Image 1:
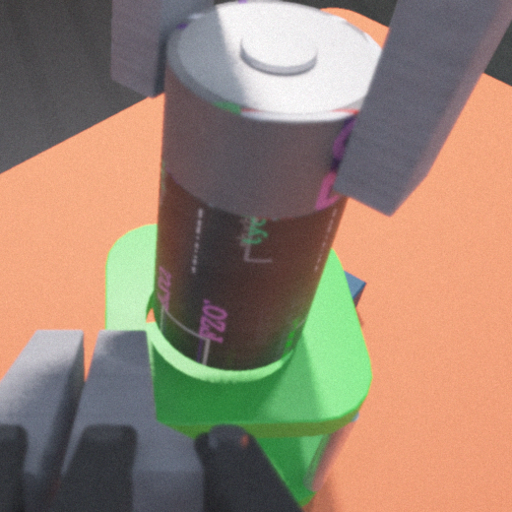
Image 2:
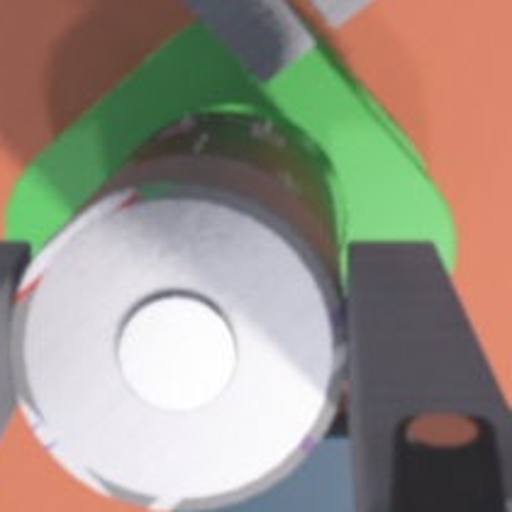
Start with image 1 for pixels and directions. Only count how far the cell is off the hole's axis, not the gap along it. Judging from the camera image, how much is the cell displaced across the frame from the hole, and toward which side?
0.9 mm toward the right
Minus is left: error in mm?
0.9 mm
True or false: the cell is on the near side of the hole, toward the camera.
True
